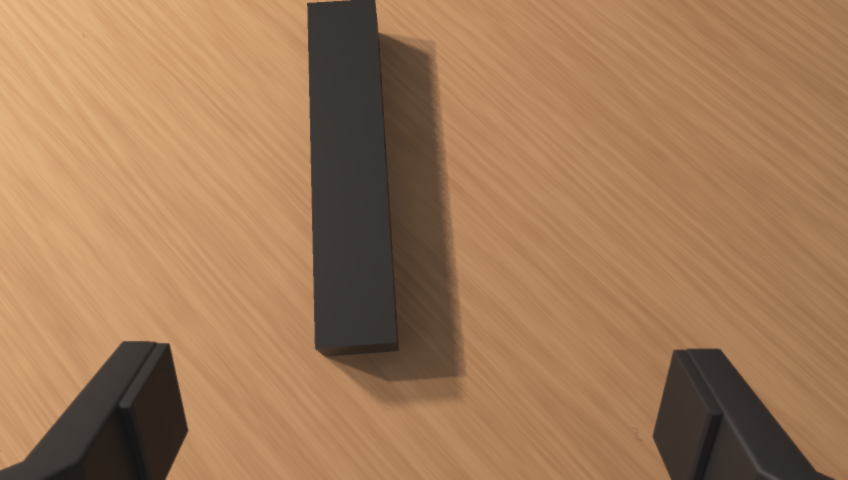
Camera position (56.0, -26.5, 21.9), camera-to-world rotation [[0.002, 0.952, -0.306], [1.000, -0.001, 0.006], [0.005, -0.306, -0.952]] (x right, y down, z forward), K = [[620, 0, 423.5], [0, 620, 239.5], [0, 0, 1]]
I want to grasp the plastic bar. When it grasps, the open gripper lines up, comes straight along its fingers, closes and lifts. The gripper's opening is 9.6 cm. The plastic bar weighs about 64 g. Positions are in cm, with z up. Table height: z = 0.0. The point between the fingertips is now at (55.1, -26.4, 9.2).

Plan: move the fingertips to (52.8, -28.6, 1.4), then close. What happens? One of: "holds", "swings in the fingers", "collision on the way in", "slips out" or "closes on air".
holds

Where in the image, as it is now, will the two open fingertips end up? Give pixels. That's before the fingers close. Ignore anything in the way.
(210, 332) and (501, 336)

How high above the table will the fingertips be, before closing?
1.4 cm

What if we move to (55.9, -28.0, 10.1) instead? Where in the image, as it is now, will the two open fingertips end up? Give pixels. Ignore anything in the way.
(71, 427) and (599, 434)

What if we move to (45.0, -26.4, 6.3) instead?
(257, 41) and (584, 46)

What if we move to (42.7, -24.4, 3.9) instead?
(341, 27) and (621, 31)

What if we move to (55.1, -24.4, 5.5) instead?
(313, 398) and (687, 403)

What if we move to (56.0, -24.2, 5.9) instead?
(315, 434) and (705, 439)

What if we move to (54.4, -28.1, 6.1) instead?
(164, 367) and (547, 372)
